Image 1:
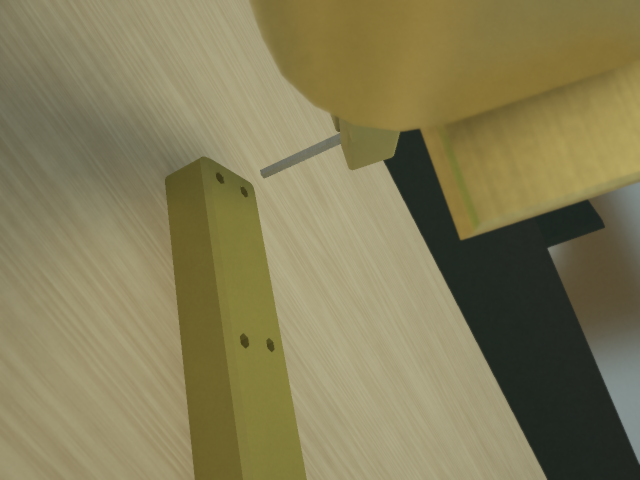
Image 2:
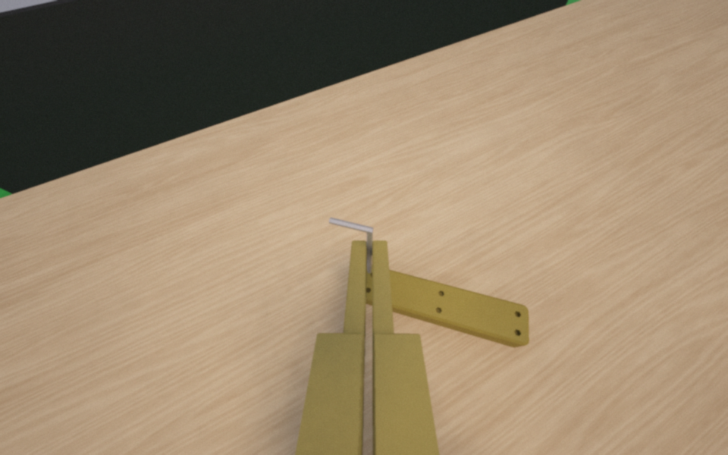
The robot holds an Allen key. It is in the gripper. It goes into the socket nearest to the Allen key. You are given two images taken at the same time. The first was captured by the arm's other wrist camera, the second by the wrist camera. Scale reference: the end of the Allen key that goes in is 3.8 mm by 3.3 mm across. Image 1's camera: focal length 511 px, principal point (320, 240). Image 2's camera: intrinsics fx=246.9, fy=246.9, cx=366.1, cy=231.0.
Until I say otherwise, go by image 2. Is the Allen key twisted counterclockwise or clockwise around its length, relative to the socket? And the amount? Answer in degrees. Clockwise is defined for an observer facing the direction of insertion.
Unclear from this view: somewhere between 14° clockwise and 30° counterclockwise. I'd look again from closer, or from another side.

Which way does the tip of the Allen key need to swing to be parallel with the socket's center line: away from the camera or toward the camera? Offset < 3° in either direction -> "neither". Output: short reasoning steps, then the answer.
If it were straight, the Allen key would be seen about 21° from end-on
It's seen about 20° from end-on
Its rear end leans 21 - 20 = 1° toward the camera, so its tip points away from the camera
=> neither

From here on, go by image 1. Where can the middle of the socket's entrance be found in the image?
(244, 191)

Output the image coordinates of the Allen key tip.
(262, 174)

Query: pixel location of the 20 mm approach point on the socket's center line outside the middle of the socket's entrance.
(290, 168)

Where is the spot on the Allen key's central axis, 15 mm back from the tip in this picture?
(298, 157)

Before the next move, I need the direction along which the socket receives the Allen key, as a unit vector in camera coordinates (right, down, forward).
[-0.85, 0.36, 0.37]

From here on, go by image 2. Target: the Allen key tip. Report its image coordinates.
(369, 271)

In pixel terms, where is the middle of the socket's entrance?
(372, 274)

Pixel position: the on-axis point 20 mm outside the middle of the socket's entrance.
(372, 265)

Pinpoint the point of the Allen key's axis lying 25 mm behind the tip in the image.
(369, 259)

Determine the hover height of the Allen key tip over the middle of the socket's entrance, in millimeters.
9.6 mm

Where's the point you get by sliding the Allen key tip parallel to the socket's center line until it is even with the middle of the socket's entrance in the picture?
(369, 275)

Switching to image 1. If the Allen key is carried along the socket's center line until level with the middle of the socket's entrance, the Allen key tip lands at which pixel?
(241, 185)
